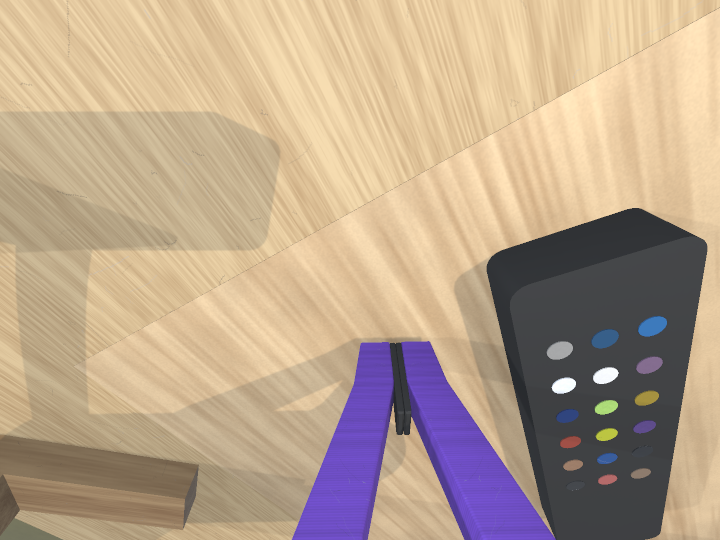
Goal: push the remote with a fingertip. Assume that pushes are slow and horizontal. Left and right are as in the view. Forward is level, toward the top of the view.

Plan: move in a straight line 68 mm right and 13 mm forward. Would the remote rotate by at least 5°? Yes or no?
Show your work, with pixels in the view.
The push goes from (394, 353) to (605, 323).
In the view, it goes mostly right.
The center of mass is at (591, 429). Projected to the push's height, it's at (584, 417).
The push's line passes above the center of mass.
Pushing right, above the center of mass, turns it clockwise.
Answer: Yes
